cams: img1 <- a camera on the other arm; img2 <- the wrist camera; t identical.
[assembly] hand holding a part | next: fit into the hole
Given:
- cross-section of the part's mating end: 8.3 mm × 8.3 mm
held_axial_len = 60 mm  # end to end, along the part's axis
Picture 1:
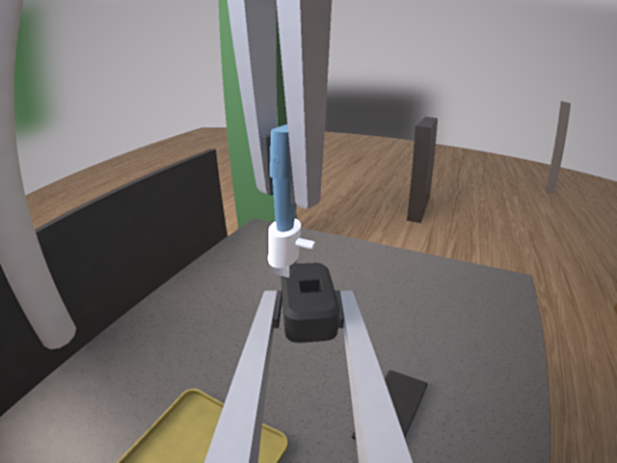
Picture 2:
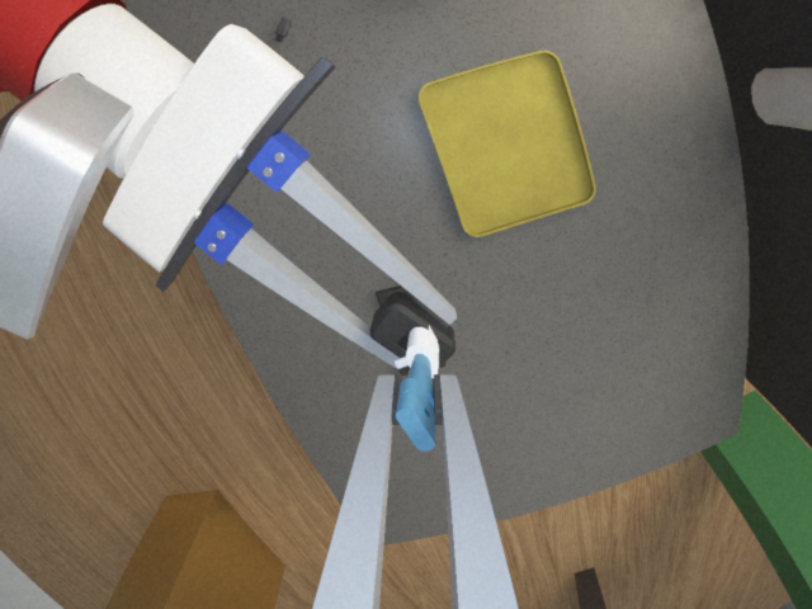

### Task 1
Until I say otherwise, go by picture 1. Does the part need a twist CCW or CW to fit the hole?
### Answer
It needs a 26.1° twist CCW.
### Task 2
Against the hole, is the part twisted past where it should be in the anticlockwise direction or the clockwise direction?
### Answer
clockwise
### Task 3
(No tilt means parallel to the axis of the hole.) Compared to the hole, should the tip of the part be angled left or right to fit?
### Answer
Right.
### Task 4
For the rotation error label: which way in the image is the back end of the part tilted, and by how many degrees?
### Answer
Right, 3.1°
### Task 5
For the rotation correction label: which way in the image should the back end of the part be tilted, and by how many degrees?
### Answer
Left, 3.1°
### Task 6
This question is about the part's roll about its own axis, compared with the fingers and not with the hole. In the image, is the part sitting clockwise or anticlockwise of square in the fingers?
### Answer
anticlockwise
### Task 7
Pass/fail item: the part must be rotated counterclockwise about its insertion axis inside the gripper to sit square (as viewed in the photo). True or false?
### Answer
False
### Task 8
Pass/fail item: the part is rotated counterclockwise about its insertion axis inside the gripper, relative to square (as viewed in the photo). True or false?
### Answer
True
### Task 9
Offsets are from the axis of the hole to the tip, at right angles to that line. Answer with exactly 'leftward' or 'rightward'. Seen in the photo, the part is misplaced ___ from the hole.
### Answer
leftward
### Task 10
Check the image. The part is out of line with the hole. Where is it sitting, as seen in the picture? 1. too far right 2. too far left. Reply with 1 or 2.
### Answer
2
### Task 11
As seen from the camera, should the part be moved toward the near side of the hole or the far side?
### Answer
far
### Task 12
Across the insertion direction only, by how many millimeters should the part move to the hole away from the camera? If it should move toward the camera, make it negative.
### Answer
+1.5 mm
